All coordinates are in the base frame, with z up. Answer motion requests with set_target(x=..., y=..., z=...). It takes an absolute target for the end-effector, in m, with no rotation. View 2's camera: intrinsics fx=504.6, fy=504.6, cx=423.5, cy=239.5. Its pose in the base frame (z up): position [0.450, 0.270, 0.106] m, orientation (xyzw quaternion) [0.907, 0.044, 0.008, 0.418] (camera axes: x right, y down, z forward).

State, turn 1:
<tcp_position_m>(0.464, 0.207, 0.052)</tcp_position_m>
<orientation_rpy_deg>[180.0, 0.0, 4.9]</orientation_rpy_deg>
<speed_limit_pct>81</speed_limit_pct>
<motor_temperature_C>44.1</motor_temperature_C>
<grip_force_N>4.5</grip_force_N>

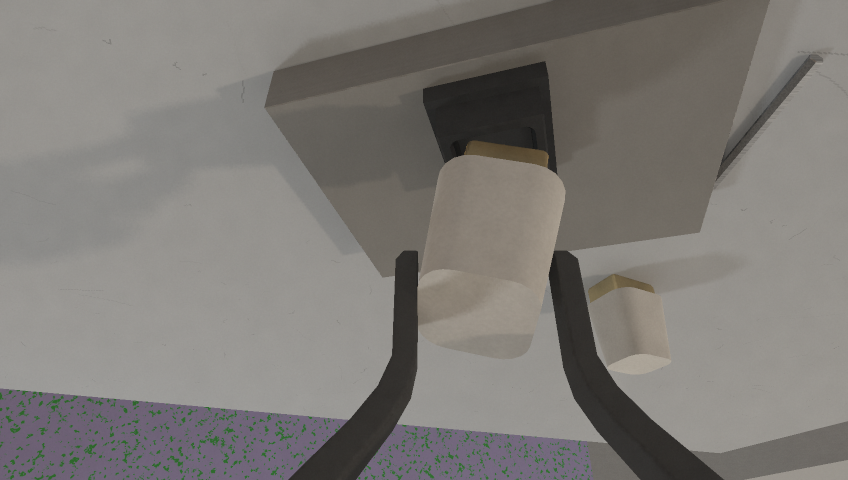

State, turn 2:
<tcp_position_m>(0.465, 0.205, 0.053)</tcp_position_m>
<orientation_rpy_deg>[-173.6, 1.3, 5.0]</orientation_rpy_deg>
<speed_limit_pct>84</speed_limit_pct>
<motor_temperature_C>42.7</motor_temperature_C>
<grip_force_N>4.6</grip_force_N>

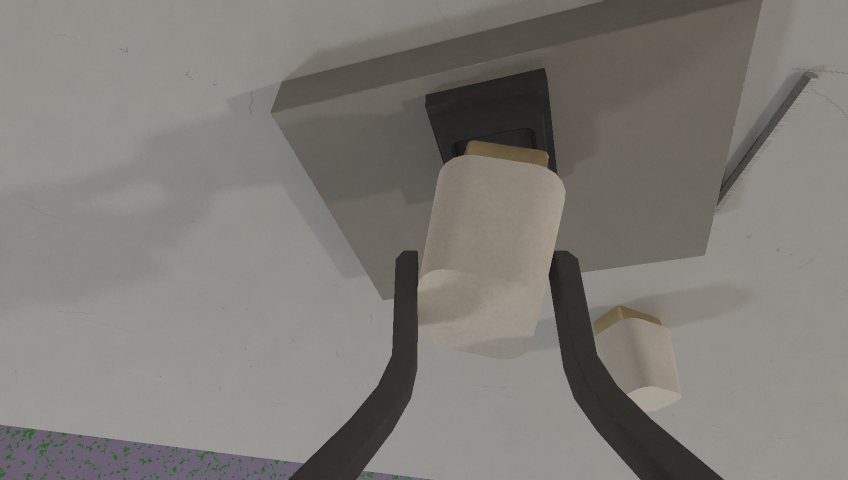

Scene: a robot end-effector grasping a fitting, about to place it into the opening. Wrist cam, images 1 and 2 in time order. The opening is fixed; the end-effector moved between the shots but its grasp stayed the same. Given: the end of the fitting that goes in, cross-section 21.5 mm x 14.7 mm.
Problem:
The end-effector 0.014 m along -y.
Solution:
set_target(x=0.465, y=0.191, z=0.053)
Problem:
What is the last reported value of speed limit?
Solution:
84%
